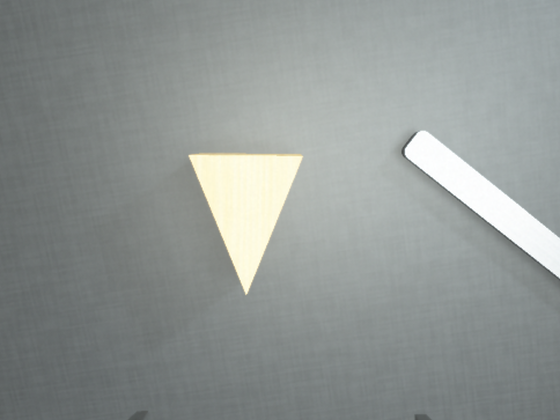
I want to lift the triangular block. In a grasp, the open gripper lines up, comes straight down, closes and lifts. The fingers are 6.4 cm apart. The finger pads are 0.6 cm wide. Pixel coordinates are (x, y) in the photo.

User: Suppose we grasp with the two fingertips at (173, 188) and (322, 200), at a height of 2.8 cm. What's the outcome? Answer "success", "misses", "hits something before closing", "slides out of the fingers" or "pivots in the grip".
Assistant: success
